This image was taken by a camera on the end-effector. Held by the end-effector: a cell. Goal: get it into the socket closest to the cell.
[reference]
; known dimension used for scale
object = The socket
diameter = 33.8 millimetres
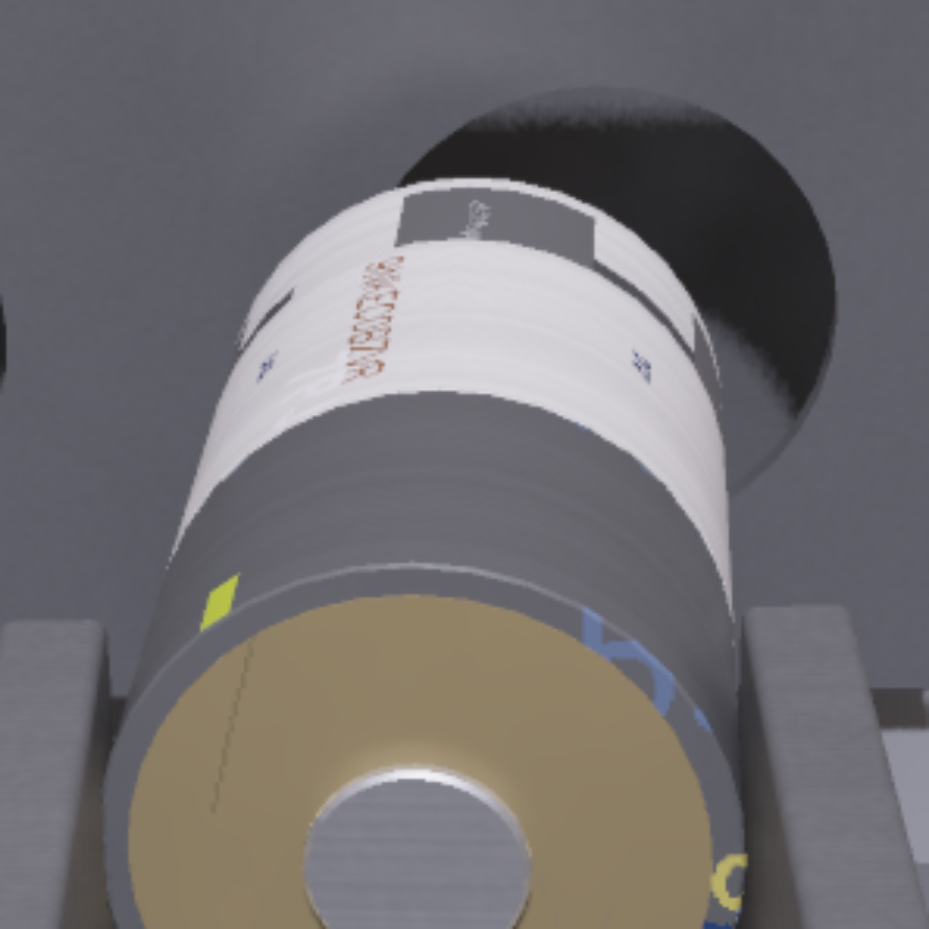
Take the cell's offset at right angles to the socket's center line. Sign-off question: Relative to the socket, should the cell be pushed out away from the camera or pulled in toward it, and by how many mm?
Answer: In toward the camera, 1.1 mm
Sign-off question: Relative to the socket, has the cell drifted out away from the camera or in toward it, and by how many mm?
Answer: Out away from the camera, 1.1 mm
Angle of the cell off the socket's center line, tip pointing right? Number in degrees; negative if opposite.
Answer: 4
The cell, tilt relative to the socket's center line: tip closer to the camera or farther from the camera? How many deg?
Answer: farther, 1°
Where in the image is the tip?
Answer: (473, 413)
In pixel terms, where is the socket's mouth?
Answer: (592, 322)
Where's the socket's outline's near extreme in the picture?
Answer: (571, 88)
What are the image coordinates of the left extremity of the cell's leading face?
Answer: (230, 432)
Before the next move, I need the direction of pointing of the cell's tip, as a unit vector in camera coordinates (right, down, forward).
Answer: [0.11, -0.45, 0.89]
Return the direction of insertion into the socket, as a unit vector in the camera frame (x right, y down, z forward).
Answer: [0.04, -0.45, 0.89]
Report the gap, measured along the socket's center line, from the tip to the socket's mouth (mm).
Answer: 11.7 mm
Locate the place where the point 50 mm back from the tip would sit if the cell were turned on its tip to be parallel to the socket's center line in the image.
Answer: (491, 767)
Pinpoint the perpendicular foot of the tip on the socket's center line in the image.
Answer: (601, 384)
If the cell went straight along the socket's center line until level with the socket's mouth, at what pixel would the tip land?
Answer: (470, 349)
